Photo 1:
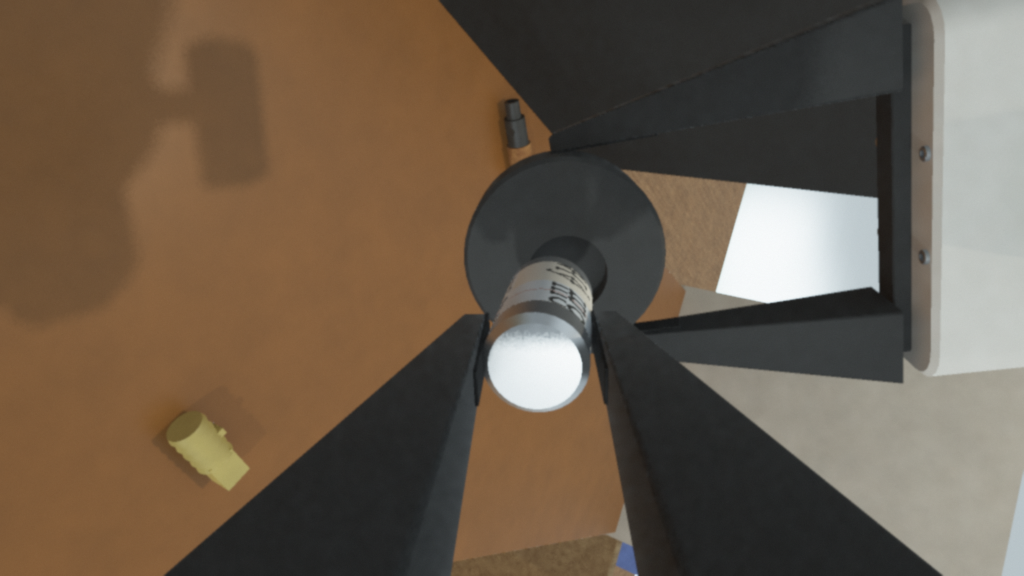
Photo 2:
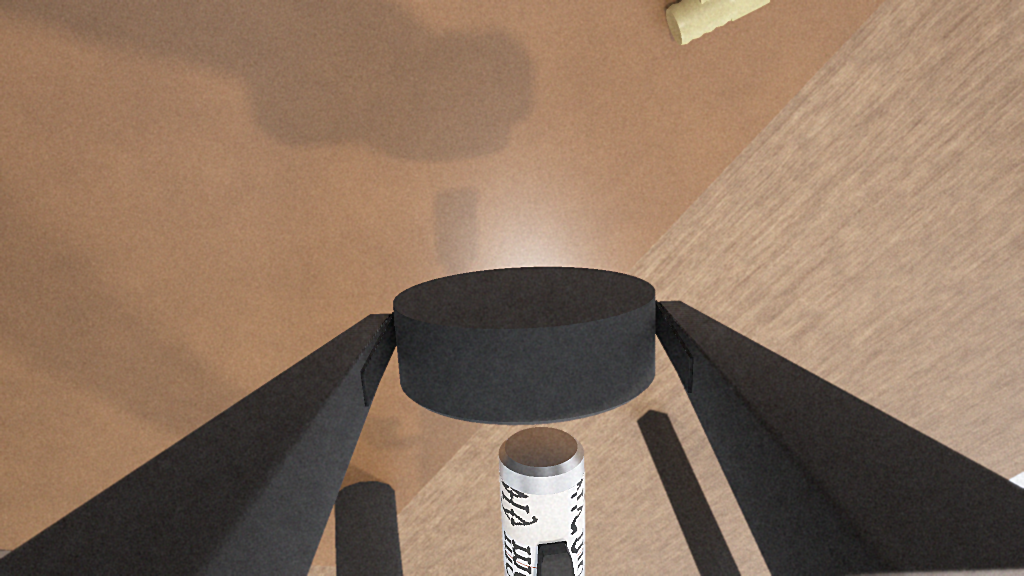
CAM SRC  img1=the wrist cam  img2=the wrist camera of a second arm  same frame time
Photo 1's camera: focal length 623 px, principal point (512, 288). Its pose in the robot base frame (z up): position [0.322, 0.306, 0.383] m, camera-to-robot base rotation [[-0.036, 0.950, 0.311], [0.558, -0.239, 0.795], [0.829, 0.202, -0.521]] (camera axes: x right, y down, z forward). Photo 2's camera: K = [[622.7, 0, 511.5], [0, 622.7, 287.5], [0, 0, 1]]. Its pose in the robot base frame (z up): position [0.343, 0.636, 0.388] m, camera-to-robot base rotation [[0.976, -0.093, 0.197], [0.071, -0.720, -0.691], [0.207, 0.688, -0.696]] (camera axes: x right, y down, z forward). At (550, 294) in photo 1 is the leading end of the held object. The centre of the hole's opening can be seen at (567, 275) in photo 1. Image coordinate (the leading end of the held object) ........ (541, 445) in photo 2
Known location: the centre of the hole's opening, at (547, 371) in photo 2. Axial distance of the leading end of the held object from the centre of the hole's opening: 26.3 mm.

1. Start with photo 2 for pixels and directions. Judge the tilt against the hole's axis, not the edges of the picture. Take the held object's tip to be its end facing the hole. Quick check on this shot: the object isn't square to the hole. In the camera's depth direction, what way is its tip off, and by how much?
Toward the camera, 5°

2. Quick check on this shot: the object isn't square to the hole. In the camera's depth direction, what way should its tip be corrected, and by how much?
Away from the camera, 5°
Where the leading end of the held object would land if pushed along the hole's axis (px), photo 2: (537, 364)
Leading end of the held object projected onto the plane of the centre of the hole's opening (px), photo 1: (549, 271)
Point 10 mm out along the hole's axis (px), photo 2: (548, 404)

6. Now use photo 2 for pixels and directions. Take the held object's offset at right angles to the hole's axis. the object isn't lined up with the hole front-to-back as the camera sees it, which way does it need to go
forward, toward the camera

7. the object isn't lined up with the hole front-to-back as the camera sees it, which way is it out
back, away from the camera
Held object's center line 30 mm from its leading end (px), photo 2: (543, 527)
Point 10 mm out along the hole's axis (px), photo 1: (568, 283)
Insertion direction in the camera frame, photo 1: [0.04, -0.31, 0.95]
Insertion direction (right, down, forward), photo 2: [-0.05, -0.97, -0.22]

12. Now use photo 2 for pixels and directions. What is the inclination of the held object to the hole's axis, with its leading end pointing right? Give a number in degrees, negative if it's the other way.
1
